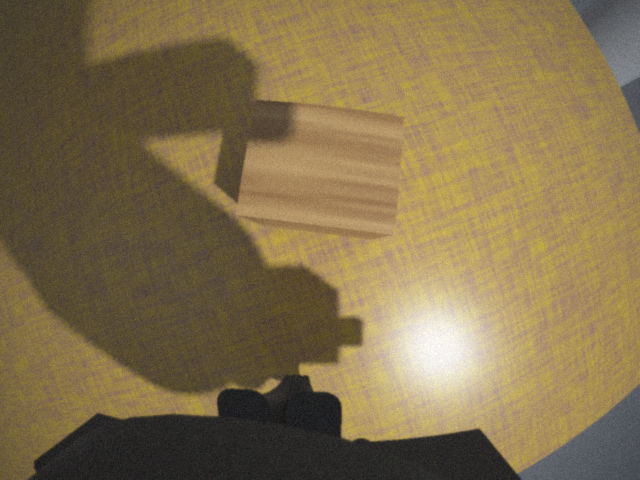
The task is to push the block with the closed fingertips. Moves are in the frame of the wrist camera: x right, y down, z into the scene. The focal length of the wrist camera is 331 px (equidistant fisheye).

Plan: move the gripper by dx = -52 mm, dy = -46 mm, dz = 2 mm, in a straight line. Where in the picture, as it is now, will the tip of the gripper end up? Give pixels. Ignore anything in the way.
[157, 253]

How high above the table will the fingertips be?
8 mm

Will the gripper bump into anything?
No.
